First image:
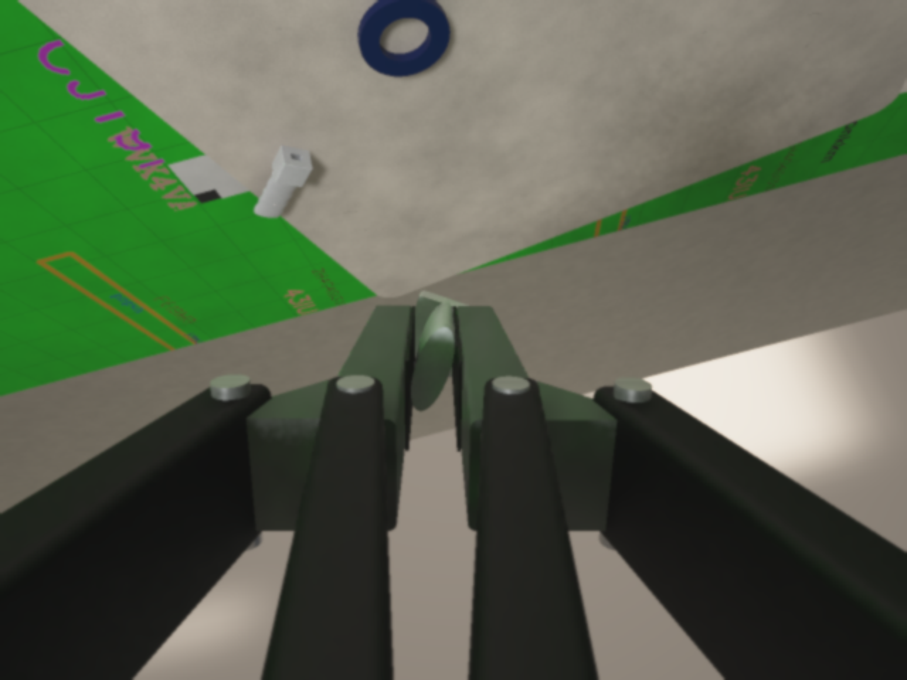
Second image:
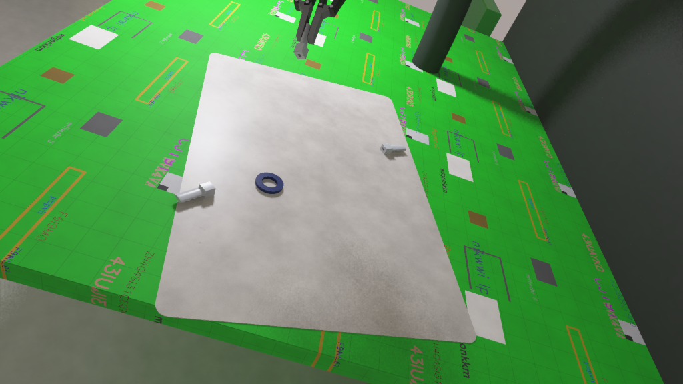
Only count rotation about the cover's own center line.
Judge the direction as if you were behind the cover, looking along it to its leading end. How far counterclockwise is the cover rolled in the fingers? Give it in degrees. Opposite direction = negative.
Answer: -18
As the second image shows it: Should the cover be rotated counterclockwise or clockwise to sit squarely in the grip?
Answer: clockwise
